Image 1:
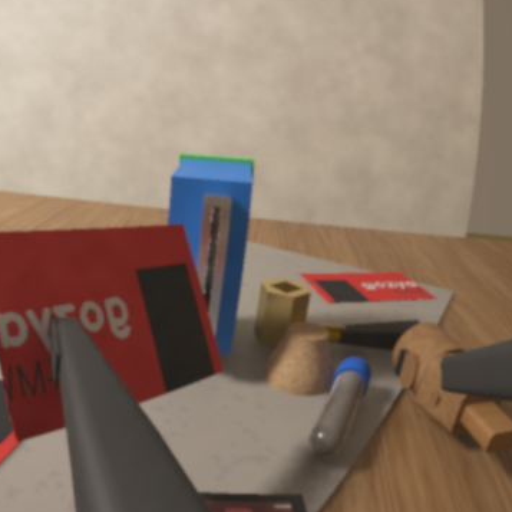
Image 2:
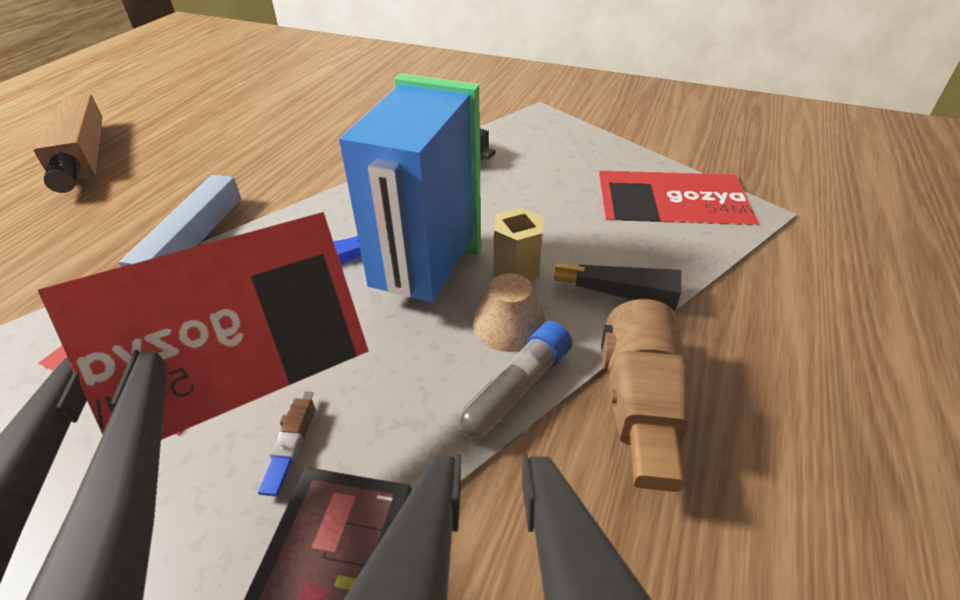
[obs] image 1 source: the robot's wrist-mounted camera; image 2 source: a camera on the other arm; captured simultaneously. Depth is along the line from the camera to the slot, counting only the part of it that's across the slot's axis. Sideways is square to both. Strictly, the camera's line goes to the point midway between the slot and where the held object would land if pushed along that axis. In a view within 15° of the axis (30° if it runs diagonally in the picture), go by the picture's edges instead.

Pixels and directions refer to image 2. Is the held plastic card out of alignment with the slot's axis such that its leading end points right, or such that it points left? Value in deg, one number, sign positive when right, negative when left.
30.6
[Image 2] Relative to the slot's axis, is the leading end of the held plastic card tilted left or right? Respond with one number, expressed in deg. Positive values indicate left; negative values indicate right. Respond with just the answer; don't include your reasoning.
-30.6
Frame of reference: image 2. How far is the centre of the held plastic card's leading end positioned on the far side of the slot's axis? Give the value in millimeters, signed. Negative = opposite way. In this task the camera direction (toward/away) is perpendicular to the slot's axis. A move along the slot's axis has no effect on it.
-2
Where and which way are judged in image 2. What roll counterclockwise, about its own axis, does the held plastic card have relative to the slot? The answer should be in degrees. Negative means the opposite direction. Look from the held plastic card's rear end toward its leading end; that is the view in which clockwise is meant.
30.5
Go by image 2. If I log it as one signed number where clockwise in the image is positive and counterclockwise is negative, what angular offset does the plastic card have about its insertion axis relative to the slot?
-30.5°
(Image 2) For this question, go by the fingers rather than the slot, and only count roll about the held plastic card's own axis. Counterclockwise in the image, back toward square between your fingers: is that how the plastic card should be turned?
No
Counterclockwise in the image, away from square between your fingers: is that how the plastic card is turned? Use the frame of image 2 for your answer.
Yes
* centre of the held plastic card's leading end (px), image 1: (203, 297)
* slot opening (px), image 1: (209, 274)
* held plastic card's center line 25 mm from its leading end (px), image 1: (157, 307)
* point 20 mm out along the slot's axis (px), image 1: (206, 291)
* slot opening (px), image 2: (390, 237)
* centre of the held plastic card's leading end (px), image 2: (346, 283)
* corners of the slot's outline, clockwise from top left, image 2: (378, 176), (385, 178), (401, 288), (395, 287)
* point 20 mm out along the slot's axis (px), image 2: (368, 266)
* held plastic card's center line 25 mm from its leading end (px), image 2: (280, 306)
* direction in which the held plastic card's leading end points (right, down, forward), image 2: [0.79, -0.33, 0.51]
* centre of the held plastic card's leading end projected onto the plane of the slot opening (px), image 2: (388, 230)
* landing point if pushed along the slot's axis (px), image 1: (209, 266)
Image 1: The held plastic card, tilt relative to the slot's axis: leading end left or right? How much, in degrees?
right, 33.3 degrees
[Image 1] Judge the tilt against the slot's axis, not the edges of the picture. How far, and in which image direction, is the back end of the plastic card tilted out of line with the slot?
33.3° to the left
